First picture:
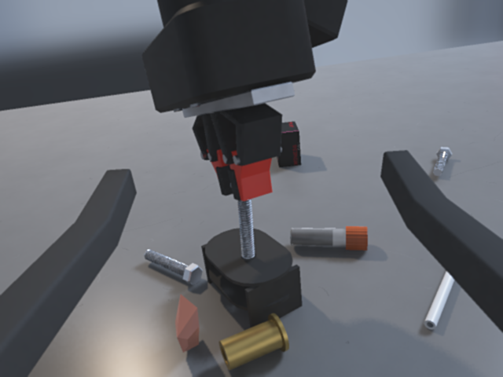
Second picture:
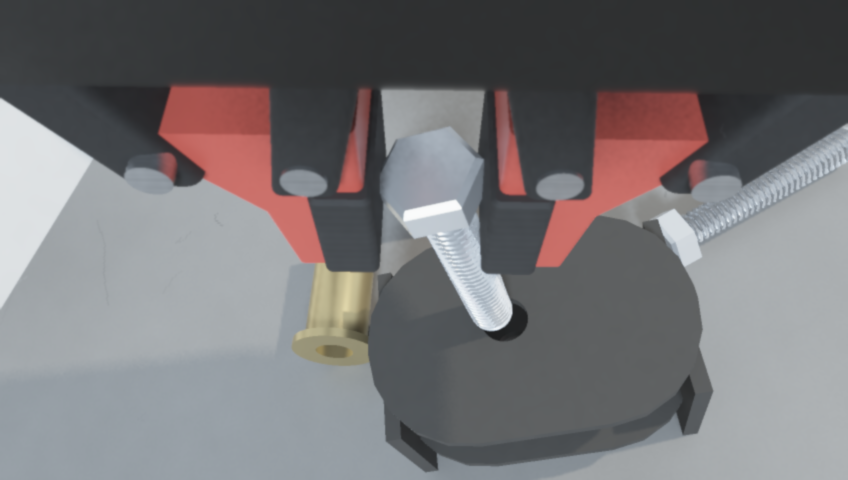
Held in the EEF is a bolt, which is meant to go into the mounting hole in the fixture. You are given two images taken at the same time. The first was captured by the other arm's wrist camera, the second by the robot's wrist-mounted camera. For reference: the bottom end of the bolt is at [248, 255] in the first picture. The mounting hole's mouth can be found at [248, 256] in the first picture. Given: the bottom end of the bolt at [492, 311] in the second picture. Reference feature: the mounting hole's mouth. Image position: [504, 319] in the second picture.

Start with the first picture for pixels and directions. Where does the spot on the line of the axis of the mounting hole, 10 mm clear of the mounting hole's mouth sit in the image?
[246, 242]
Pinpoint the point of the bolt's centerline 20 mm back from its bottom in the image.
[246, 226]
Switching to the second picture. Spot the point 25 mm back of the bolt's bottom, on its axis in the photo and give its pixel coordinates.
[466, 256]
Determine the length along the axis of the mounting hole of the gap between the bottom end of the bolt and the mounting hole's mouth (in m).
0.0019
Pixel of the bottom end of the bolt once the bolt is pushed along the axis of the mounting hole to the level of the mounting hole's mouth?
[493, 315]
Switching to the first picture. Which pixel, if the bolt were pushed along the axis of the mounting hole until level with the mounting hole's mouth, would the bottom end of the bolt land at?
[248, 258]
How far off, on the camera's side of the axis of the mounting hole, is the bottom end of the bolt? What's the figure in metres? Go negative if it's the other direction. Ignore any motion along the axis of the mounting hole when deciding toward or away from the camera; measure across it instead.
0.0022
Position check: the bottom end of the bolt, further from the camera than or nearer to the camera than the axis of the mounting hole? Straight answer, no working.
Nearer
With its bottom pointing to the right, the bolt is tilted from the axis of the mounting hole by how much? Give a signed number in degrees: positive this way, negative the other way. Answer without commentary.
-3
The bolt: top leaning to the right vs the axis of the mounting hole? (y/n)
Yes
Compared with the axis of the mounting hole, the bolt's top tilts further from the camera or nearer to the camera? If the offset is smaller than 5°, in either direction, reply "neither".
neither
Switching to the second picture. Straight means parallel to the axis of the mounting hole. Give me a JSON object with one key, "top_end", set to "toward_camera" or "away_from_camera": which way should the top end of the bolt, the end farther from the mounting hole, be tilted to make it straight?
{"top_end": "away_from_camera"}
